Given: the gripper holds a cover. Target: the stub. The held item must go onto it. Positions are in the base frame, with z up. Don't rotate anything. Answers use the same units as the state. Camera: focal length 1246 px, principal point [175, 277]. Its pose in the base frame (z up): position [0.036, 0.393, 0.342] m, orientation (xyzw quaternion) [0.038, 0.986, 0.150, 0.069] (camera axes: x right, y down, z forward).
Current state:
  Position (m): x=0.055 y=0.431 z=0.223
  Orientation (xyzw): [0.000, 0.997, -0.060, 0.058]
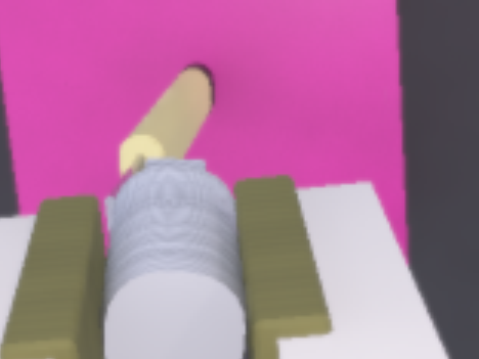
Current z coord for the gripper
0.223
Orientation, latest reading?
[0.000, 0.997, -0.060, 0.058]
